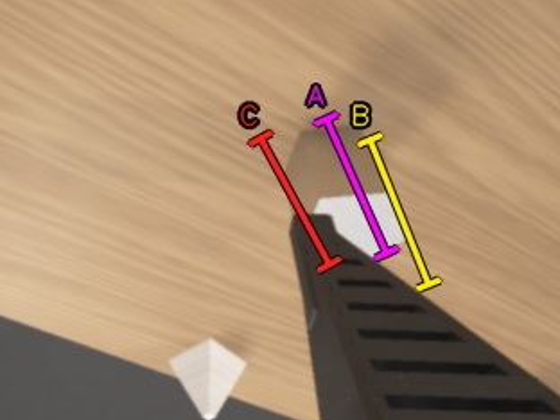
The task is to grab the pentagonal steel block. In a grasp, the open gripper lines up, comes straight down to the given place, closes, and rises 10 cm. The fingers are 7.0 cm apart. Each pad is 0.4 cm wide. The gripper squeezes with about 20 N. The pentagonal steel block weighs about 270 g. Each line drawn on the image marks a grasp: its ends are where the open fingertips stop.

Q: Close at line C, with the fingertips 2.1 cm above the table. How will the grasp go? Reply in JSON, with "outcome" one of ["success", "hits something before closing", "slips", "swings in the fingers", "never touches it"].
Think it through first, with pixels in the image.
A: Open fingertips: (260, 138) and (329, 264)
Way in: clear.
The fingers overlap it by 1.8 cm from their tips.
They meet a corner or a slope.
That's too steep for friction to hold.
Answer: {"outcome": "slips"}
